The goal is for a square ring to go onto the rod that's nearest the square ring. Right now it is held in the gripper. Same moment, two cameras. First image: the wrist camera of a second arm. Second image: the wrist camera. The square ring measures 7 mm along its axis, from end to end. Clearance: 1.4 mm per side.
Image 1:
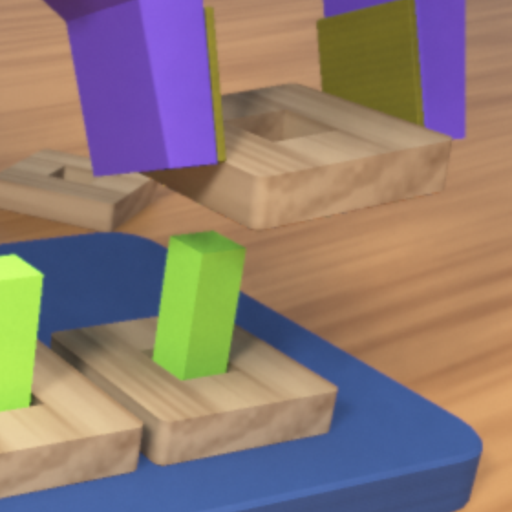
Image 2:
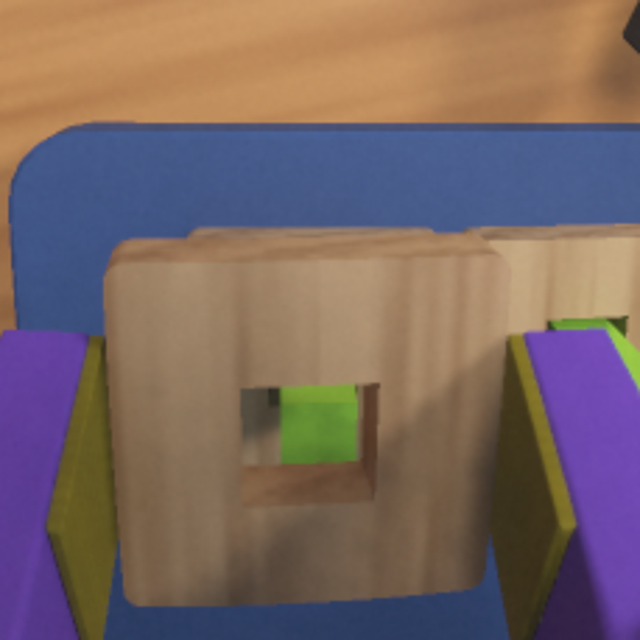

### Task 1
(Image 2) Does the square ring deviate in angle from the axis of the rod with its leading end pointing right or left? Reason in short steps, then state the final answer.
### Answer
Leading end at (300, 409)
10 mm back along its center line: (315, 470)
If it were straight, that would be at (303, 470)
The difference has a component of 11.7 px right
At about 14.73 px/mm, that's 11.7 / 14.73 = 0.8 mm
Its tail end leans asin(0.8 / 10) = 5° that way, so its leading end points left
Answer: left

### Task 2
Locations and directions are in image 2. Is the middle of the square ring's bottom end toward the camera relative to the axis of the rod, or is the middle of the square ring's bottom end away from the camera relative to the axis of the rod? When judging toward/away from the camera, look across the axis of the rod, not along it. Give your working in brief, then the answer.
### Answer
Image 2: leading end at (300, 409), rod at (318, 436)
Image 1: leading end at (274, 176), rod at (207, 241)
Let g be the gap along the axis, d the offset away from image 2's camera, and s the offset to the right in image 2
s ≈ -1.3 mm
In image 2 it looks -2.3 mm out along the axis: 0.45 g + 0.89 d + 0.02 s = -2.3
In image 1 it looks 9.1 mm out along the axis: 0.94 g + 0.24 d - 0.23 s = 9.1
Solving: g = 11.5 mm, d = -8.4 mm
Answer: toward
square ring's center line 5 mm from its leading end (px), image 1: (278, 137)
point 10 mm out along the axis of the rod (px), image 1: (219, 169)
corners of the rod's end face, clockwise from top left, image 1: (170, 235), (213, 230), (246, 248), (202, 253)
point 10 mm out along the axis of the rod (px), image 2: (322, 490)
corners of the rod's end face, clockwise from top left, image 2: (280, 403), (357, 402), (355, 469), (280, 469)
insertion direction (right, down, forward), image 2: [0.00, -0.13, 0.99]
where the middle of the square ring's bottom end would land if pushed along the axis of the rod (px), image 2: (298, 356)
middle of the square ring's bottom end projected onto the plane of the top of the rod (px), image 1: (259, 262)

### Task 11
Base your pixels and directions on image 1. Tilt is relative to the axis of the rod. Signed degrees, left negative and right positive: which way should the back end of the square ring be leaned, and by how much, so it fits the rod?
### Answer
+4°
